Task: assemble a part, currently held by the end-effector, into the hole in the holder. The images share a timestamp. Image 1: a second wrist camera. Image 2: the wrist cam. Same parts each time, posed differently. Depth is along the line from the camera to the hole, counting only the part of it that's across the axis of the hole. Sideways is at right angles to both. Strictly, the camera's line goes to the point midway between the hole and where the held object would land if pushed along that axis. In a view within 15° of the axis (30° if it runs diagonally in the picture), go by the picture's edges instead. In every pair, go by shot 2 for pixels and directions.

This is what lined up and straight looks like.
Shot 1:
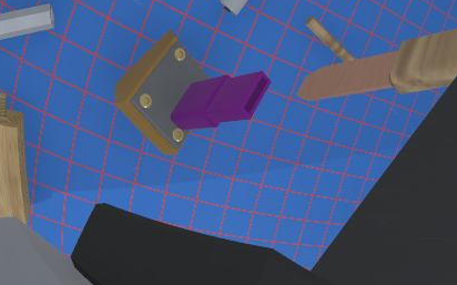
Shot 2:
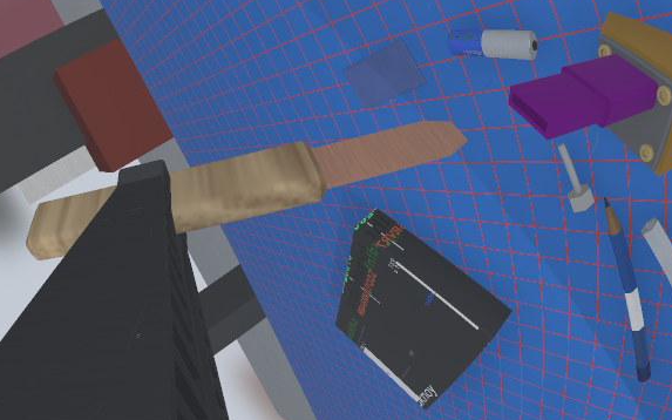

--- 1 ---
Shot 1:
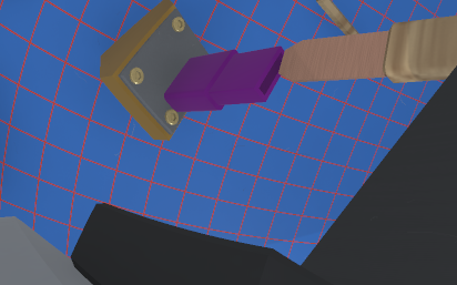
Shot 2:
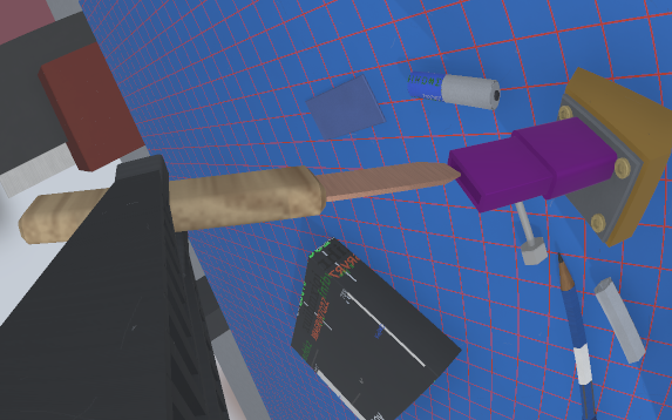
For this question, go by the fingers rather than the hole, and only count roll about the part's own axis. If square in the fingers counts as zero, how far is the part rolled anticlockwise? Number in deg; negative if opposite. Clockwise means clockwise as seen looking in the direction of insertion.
+17.5
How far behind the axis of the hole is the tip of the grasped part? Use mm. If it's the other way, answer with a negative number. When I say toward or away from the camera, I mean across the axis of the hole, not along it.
+4
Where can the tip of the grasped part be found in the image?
(452,169)
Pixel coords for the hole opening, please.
(465,180)
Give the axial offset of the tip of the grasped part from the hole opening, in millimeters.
1 mm

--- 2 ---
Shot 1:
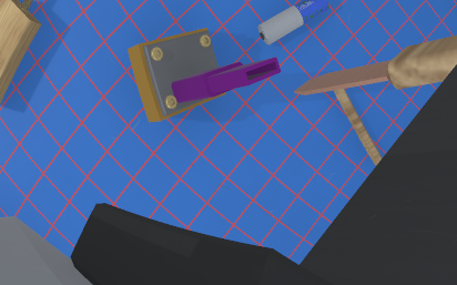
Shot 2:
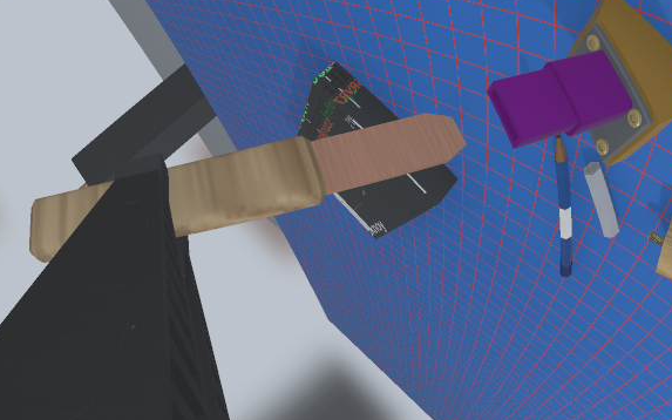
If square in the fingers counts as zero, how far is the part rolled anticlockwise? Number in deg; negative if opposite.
-21.4
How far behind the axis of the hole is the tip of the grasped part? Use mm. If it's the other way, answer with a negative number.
-10
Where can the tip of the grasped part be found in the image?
(458,130)
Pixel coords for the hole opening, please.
(504,114)
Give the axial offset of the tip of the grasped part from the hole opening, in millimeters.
26 mm

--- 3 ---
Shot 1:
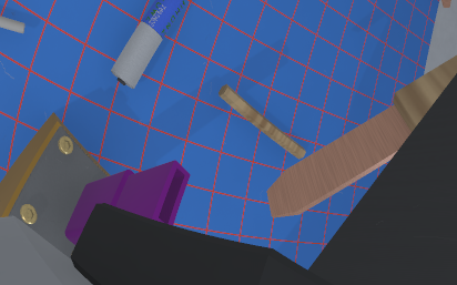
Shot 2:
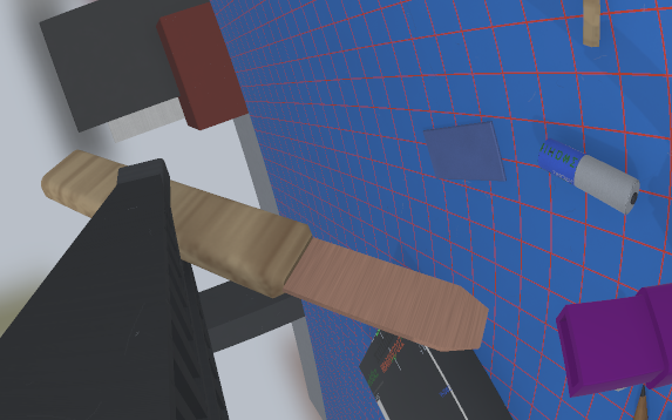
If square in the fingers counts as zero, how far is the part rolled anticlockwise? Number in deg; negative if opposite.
+1.7
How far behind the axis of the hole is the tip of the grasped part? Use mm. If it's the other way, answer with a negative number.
-11
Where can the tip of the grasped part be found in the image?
(484,328)
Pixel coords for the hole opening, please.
(569,350)
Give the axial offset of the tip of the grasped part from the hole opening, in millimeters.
30 mm
